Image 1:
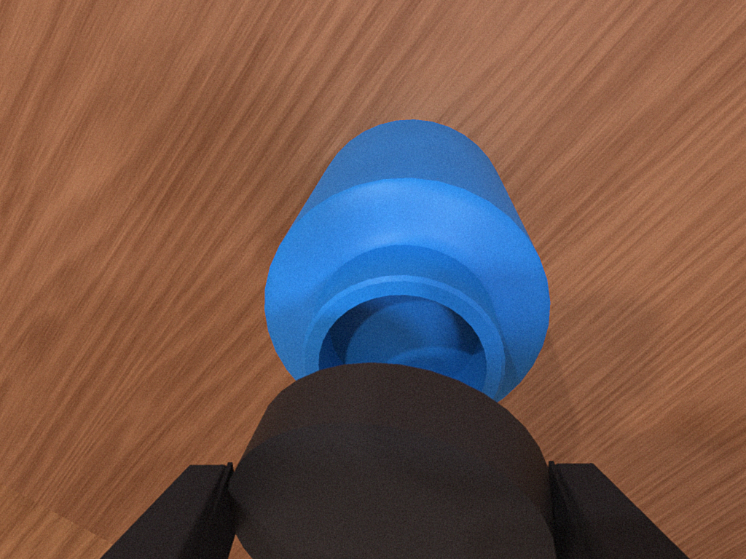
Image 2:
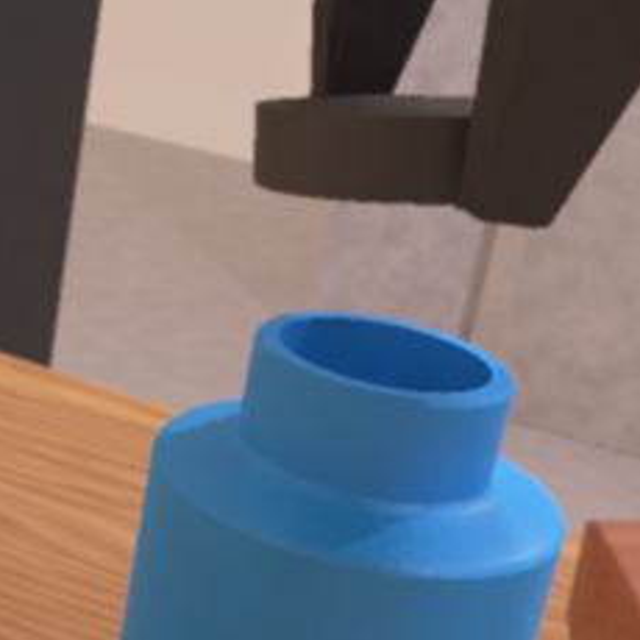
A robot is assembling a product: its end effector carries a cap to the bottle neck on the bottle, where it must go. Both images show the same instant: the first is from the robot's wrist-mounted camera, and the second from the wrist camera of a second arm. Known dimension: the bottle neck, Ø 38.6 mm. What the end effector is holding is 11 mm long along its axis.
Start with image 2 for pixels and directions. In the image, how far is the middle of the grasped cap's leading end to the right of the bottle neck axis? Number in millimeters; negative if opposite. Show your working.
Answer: Leading end at (409, 184), bottle neck at (384, 352)
Gap along the axis ≈ 25.1 mm
Pushed straight on, it lands at (372, 352)
Its miss has a component of 12.1 px to the left
Scale that way ≈ 6.92 px/mm
Offset = 12.1 / 6.92 = 1.7 mm
So: -1.7
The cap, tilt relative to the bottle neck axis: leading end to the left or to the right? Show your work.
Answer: Leading end at (409, 184)
10 mm back along its center line: (413, 112)
If it were straight, that would be at (425, 114)
The difference has a component of 11.6 px to the left
At about 7.33 px/mm, that's 11.6 / 7.33 = 1.6 mm
Its rear end leans asin(1.6 / 10) = 9° that way, so its leading end points to the right
So: right
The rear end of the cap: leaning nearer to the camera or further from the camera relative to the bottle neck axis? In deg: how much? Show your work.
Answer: If it were straight, the cap would be seen about 79° from end-on
It's seen about 83° from end-on
Its rear end leans 83 - 79 = 4° further from the camera, so its leading end points nearer to the camera
So: 4° further
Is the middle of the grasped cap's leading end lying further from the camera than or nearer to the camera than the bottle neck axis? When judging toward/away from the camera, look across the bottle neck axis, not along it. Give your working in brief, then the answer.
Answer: Image 2: leading end at (409, 184), bottle neck at (384, 352)
Image 1: leading end at (396, 476), bottle neck at (401, 369)
Let g be the gap along the axis, d the offset away from image 2's camera, and s the offset to the right in image 2
s ≈ -1.8 mm
In image 2 it looks 23.8 mm out along the axis: 0.96 g + 0.29 d = 23.8
In image 1 it looks 0.1 mm across the axis (right is positive): -0.9 d + 0.44 s = 0.1
Solving: g = 25.1 mm, d = -1.0 mm
So: nearer
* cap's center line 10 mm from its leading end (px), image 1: (384, 536)
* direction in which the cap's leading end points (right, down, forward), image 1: [0.20, -0.51, 0.83]
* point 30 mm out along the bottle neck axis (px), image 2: (430, 151)
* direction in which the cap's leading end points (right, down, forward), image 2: [0.00, 0.97, 0.26]
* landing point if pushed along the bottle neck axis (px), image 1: (401, 378)
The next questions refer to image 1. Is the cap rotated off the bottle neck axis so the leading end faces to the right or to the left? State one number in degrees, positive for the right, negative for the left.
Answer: 7
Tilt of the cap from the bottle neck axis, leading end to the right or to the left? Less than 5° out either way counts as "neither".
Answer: right
